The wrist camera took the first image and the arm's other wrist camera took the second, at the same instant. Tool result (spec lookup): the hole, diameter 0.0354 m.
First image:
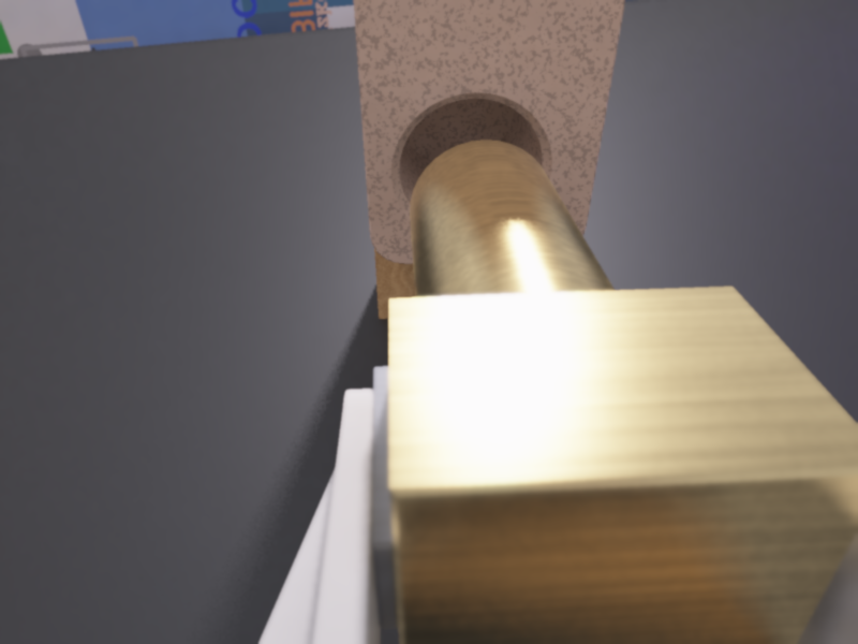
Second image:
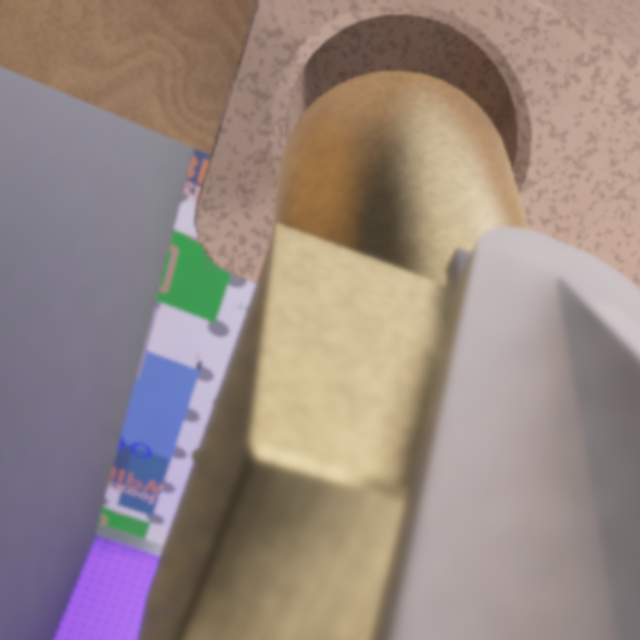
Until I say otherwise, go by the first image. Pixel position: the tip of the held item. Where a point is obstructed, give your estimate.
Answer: [480, 207]

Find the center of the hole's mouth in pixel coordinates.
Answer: [471, 173]

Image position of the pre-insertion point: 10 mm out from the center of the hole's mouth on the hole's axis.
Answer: [476, 192]

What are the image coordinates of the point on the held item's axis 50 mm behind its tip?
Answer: [519, 335]

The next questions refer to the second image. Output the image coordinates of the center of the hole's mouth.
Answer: [401, 144]

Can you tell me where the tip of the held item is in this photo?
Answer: [394, 185]

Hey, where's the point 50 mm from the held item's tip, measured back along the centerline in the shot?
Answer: [410, 377]

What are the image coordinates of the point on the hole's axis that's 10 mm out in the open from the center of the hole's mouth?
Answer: [397, 167]

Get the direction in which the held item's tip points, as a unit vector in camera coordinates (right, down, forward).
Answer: [-0.06, -0.64, 0.76]

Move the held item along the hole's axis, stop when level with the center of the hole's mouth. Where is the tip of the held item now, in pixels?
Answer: [401, 144]

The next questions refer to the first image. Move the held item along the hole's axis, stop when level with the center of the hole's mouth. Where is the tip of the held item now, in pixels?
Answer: [471, 173]

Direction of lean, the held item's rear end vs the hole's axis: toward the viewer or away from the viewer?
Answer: toward

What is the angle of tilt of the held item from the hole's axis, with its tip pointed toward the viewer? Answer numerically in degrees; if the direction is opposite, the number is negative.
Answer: -5
